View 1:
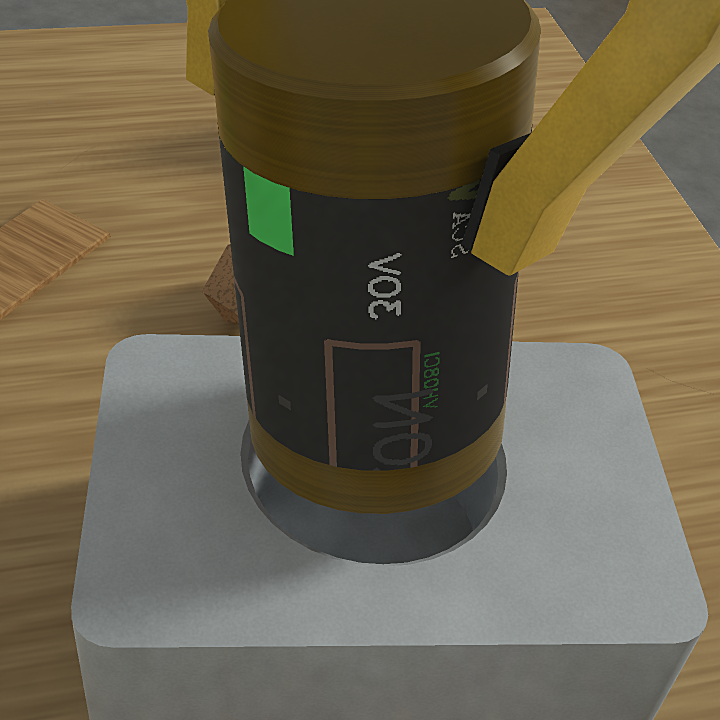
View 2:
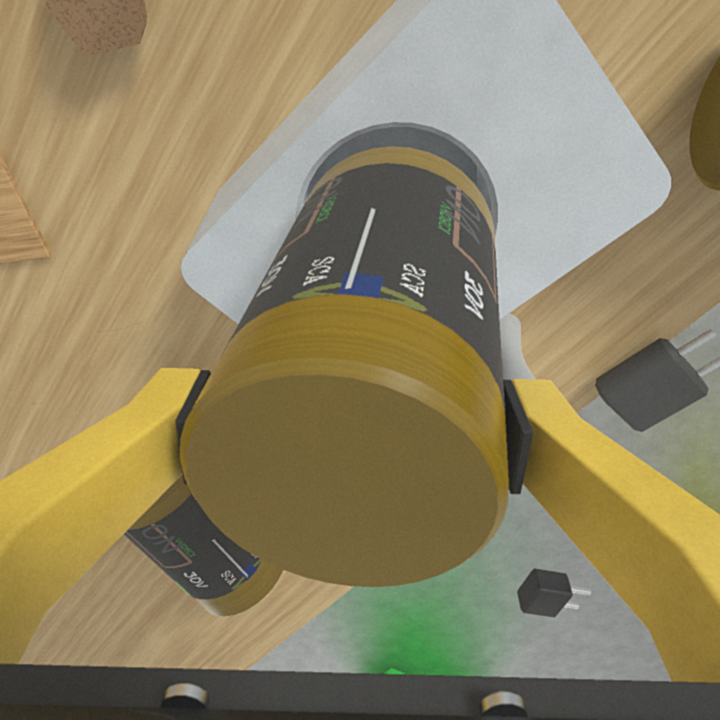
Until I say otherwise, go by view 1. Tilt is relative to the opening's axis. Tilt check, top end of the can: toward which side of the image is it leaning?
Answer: Left
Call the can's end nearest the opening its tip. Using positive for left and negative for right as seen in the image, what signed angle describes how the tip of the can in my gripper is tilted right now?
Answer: -6°
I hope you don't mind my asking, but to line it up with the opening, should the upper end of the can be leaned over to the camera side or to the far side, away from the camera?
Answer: Camera side
